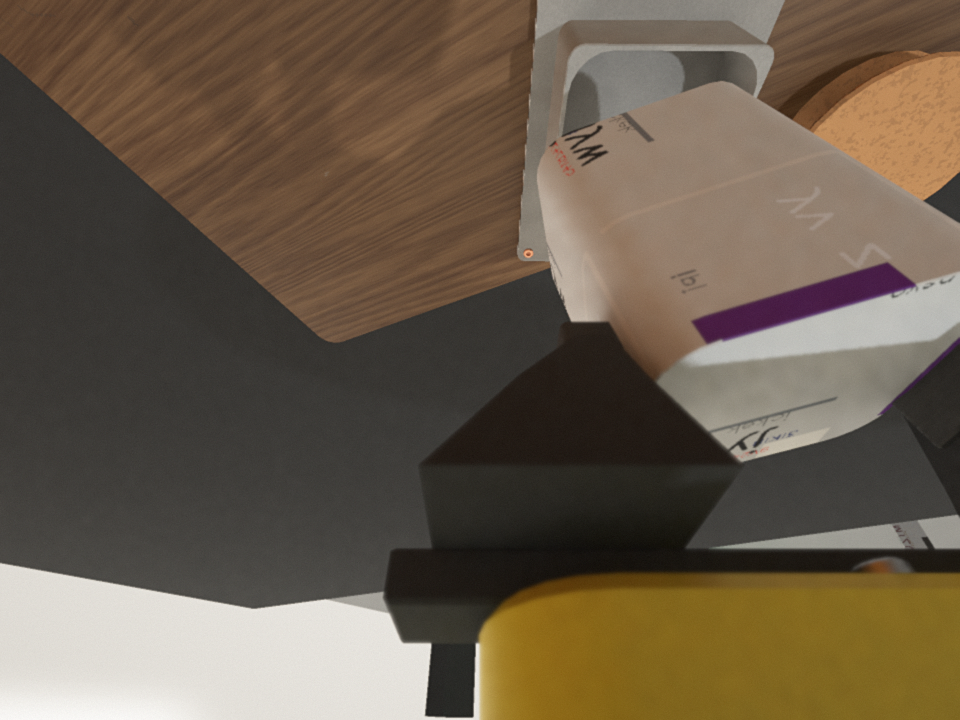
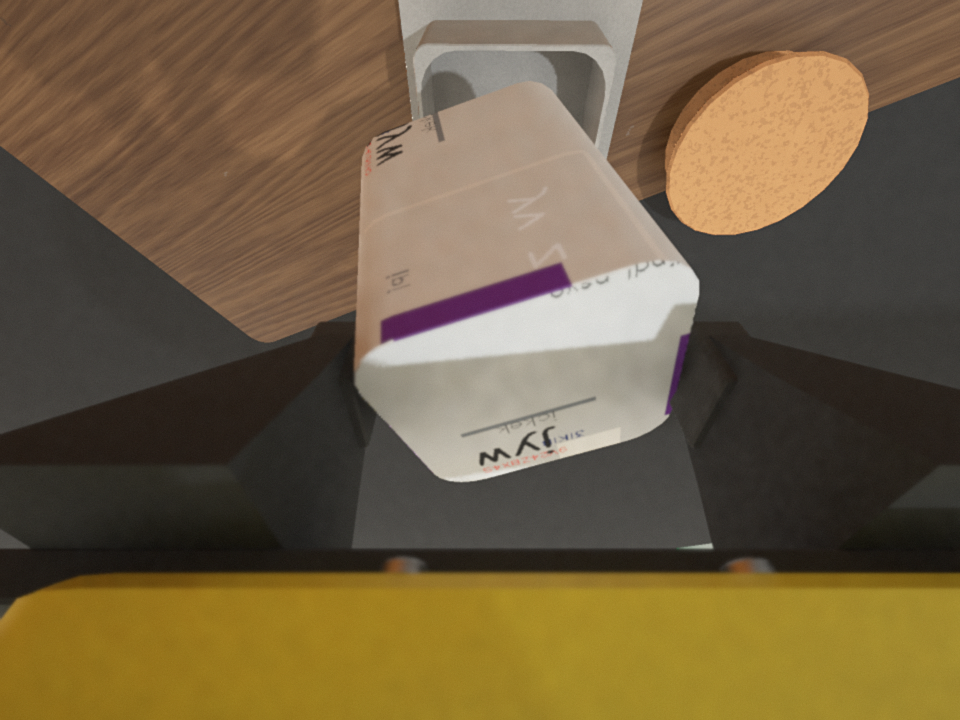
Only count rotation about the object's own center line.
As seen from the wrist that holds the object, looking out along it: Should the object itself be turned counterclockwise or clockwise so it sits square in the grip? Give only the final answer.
Clockwise
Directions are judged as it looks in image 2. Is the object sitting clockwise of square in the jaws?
No
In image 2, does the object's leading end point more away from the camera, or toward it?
Away
